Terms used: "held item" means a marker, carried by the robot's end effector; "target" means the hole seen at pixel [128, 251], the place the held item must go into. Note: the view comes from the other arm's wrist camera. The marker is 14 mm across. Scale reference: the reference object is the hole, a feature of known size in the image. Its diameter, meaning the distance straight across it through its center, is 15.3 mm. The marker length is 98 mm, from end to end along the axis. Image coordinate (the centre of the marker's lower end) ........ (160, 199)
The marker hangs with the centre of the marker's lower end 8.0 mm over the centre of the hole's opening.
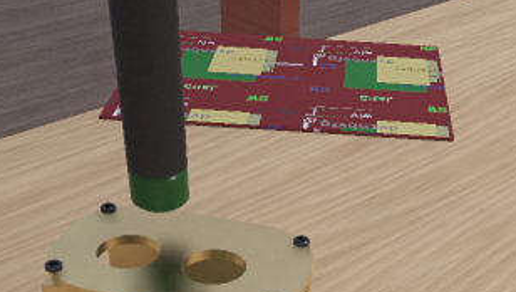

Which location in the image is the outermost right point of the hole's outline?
(161, 248)
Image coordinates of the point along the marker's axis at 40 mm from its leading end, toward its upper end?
(145, 32)
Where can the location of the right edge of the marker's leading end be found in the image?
(185, 198)
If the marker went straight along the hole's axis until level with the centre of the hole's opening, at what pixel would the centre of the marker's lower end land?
(163, 228)
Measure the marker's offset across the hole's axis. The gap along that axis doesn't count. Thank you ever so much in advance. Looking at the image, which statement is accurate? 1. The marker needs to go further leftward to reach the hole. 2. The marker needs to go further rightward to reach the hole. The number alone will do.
1
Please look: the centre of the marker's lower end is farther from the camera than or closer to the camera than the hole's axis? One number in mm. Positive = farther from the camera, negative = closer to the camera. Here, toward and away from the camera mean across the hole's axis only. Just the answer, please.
9
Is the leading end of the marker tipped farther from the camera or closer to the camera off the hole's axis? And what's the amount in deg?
farther, 3°
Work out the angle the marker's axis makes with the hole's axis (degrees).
3°
